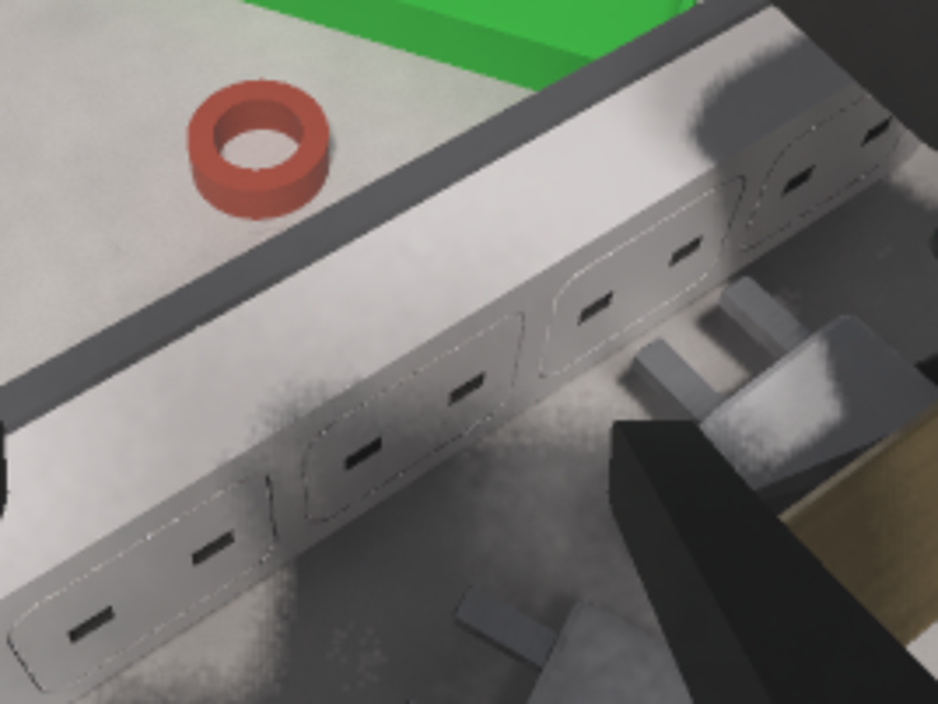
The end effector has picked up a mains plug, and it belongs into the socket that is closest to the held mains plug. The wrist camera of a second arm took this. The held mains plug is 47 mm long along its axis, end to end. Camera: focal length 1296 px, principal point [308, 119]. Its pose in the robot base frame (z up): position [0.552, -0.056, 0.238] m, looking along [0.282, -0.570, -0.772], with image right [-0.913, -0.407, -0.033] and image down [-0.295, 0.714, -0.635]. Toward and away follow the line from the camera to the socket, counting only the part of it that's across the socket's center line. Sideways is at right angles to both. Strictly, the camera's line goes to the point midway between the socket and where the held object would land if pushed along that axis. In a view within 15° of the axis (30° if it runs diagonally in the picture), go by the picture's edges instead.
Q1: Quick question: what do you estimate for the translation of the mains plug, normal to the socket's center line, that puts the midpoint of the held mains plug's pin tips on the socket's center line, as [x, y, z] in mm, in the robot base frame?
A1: [0.1, 0.1, -1.9]
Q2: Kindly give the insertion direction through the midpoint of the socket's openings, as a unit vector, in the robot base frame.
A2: [0.84, -0.55, 0.00]
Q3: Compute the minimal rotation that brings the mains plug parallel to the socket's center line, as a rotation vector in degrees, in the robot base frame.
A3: [0, 0, -3]
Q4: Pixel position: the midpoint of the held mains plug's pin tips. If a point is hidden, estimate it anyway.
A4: [687, 318]
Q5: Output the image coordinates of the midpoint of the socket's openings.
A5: [641, 279]
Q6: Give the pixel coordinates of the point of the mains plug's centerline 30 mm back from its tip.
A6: [820, 444]
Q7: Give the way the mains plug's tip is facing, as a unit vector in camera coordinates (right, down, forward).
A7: [-0.58, -0.61, 0.53]
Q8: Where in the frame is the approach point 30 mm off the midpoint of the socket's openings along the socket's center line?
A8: [760, 402]
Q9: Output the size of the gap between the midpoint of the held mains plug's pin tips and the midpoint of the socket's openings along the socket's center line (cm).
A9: 1.15 cm
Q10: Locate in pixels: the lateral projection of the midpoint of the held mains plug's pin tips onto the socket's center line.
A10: [685, 324]
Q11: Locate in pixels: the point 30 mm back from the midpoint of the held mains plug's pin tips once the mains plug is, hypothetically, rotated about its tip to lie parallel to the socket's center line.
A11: [814, 449]
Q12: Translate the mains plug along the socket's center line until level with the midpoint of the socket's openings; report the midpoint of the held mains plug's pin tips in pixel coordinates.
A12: [643, 273]
